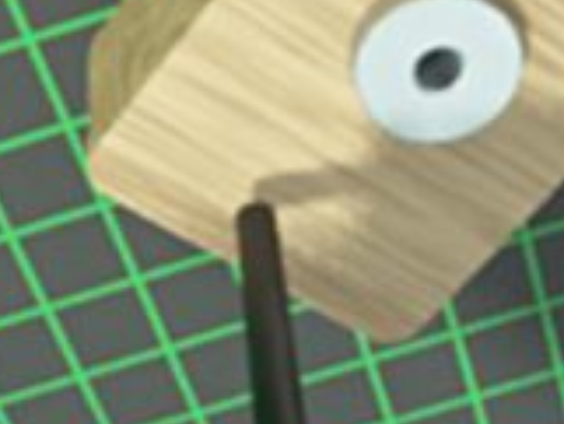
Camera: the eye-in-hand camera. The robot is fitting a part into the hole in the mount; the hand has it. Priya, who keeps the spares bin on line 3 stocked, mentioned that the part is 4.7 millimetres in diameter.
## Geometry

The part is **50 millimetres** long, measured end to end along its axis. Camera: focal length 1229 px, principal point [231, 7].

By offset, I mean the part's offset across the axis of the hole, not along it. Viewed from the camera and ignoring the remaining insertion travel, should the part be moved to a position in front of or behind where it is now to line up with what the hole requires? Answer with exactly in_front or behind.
in_front
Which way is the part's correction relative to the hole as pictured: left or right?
Right
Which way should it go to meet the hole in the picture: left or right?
Right
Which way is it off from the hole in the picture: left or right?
Left
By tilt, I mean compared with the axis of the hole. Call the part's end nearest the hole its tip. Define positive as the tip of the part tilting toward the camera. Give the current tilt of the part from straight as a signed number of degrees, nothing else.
-1.8
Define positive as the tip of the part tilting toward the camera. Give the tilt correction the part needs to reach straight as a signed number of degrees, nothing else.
1.8
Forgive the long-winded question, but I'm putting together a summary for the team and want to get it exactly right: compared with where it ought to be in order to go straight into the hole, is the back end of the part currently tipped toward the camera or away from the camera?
Toward
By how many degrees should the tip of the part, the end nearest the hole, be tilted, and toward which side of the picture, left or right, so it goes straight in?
2.2° to the left
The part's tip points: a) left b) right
b
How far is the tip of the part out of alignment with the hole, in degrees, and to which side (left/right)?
2.2 degrees, right
